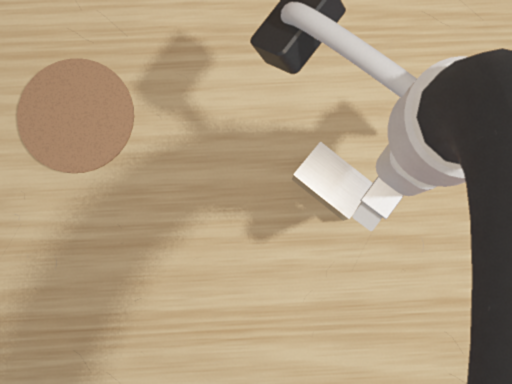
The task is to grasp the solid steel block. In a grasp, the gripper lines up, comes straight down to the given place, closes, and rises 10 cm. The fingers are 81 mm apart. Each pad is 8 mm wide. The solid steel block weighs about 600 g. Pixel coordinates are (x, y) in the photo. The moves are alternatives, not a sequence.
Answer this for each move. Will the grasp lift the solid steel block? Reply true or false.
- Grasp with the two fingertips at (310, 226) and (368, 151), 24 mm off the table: true
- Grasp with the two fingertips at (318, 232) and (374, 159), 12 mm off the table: true
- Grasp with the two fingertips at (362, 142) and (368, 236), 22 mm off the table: false
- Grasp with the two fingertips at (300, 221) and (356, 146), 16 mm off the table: true
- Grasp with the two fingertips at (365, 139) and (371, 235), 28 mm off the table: false
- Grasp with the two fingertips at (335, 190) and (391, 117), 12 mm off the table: false
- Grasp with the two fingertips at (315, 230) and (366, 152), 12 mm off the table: true
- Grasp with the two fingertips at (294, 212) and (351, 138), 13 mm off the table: true
